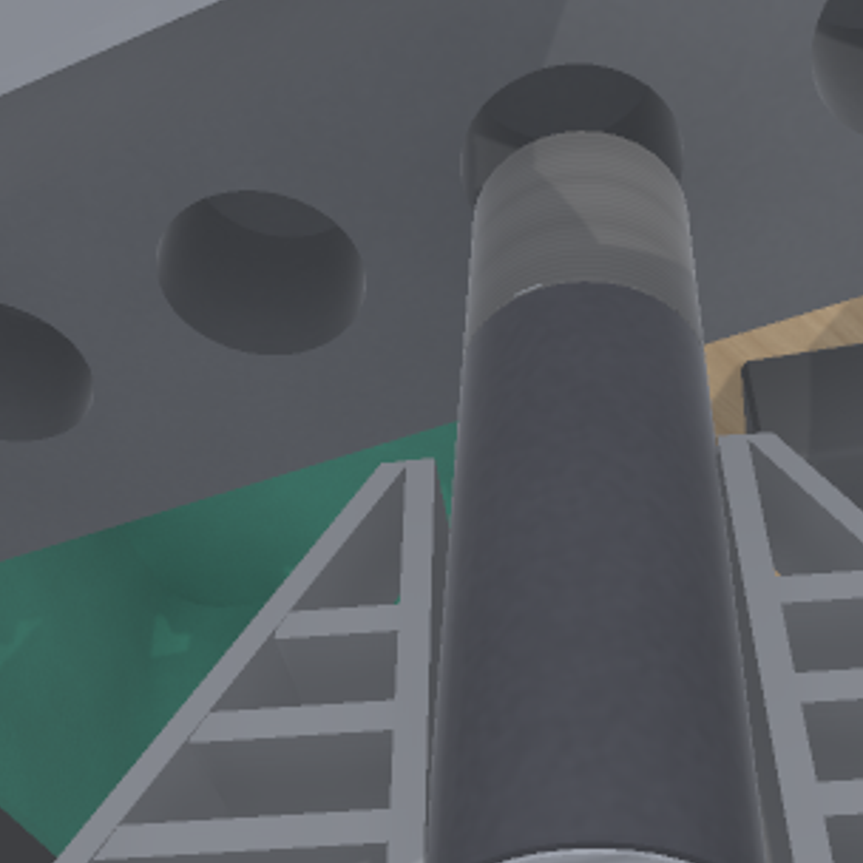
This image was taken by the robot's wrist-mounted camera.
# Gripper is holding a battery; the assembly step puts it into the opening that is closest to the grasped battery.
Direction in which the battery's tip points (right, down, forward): [0.03, -0.74, 0.68]
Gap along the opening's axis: 5.1 mm

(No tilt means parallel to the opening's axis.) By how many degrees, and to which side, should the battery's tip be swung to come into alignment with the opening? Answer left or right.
2 degrees, left

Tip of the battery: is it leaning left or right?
Right.
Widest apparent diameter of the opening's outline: 224 px
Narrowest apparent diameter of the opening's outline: 190 px
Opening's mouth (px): (571, 166)

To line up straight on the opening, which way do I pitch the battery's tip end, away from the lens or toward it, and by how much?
Toward the lens, 3°
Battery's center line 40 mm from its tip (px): (590, 725)
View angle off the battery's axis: 34°
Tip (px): (580, 224)

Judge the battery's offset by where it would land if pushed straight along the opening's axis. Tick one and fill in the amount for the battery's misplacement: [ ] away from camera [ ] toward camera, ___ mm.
Away from camera, 1.1 mm
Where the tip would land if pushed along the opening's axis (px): (575, 179)
